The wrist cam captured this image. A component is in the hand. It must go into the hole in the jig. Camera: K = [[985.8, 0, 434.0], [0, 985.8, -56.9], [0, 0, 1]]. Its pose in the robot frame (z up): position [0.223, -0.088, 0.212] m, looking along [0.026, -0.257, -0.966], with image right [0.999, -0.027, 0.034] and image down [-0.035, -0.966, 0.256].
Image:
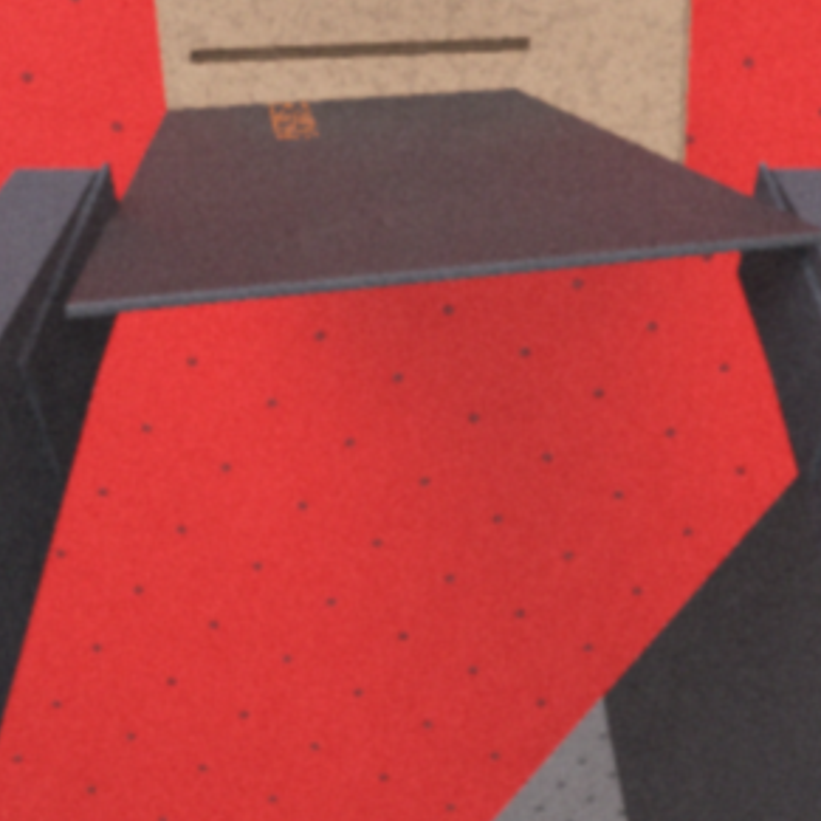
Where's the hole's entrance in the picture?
(360, 51)

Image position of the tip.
(346, 100)

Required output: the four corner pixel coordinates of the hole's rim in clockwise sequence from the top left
(189, 50), (530, 37), (530, 52), (191, 65)

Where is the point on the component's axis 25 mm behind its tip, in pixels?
(366, 127)

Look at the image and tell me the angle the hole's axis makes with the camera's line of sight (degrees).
21

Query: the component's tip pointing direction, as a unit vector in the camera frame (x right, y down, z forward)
[-0.19, 0.02, 0.98]

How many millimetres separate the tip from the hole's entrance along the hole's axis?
11 mm

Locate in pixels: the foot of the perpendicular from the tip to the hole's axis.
(358, 76)

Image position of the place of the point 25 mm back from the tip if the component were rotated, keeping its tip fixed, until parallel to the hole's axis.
(336, 179)

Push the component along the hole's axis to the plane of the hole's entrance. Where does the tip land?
(350, 74)

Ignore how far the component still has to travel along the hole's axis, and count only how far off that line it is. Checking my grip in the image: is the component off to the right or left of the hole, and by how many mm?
Left, 1 mm

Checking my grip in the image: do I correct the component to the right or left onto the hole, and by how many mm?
Right, 1 mm

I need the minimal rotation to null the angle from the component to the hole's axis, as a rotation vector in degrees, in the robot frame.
[15, -10, 0]

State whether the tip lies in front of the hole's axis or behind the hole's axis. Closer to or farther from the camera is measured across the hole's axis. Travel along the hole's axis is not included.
Behind

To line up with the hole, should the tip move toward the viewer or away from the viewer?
Toward

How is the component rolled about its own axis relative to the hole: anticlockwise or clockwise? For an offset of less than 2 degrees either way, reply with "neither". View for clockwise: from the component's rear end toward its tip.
neither

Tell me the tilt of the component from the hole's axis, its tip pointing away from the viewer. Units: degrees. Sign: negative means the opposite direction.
17

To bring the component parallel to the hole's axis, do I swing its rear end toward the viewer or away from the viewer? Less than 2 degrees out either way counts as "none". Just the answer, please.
Away

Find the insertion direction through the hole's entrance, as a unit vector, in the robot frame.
[0.00, 0.00, -1.00]

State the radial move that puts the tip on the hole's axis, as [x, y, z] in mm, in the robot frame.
[2.0, 4.0, 0.0]
